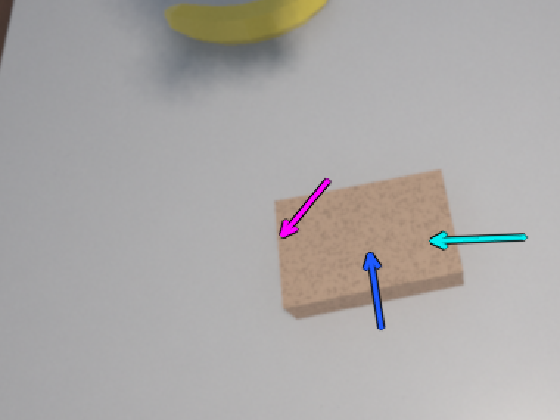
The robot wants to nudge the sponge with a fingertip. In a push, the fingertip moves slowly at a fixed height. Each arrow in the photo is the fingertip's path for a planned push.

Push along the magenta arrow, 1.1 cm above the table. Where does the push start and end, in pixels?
From (327, 181) to (283, 234)

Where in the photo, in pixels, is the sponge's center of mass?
(369, 243)

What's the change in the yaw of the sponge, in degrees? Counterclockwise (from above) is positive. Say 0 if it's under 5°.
23
